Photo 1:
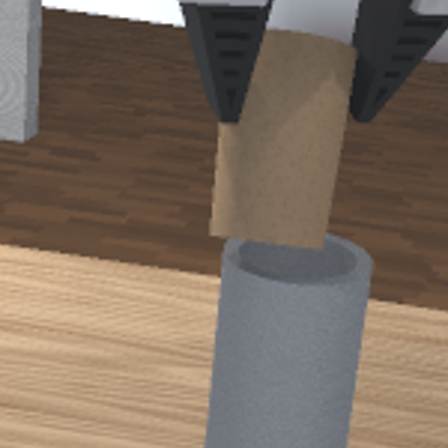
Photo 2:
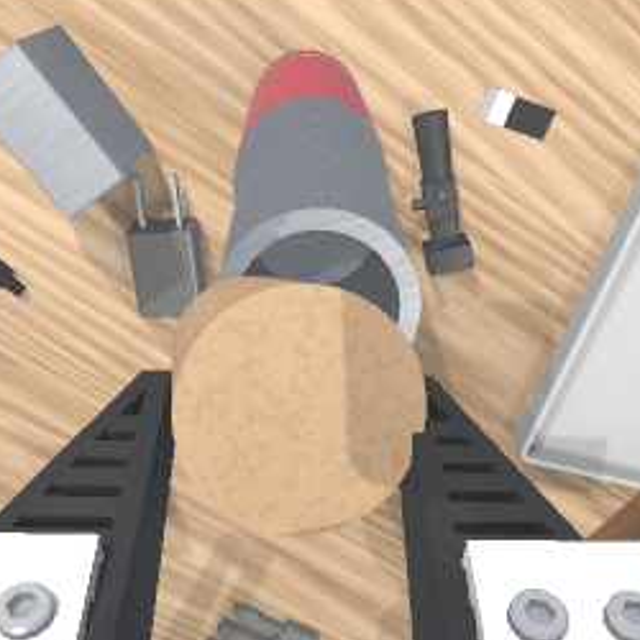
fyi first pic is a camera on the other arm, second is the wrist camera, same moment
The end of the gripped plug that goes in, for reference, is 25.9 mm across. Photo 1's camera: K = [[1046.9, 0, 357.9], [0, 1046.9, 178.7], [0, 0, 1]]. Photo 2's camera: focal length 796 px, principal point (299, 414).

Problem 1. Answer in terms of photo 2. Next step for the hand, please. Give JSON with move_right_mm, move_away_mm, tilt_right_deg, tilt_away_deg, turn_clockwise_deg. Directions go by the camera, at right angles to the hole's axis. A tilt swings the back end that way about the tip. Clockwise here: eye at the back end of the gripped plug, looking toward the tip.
{"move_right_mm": 10.6, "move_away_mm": -5.3, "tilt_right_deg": -10, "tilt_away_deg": 18, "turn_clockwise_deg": 0}
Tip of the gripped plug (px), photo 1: (266, 242)
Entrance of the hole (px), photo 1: (298, 254)
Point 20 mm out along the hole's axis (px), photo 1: (308, 168)
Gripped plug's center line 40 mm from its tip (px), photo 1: (292, 55)
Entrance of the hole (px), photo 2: (317, 310)
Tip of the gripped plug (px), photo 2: (249, 353)
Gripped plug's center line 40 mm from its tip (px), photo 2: (298, 409)
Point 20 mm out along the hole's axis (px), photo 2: (320, 368)
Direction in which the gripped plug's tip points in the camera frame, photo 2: [-0.19, -0.23, 0.95]
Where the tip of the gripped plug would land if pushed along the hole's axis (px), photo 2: (251, 337)
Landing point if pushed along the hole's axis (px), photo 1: (264, 267)
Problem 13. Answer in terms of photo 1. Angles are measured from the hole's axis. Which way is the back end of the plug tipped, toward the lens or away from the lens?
Away from the lens
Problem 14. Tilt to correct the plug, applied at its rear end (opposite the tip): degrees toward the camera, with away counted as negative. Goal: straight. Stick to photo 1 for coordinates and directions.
21°
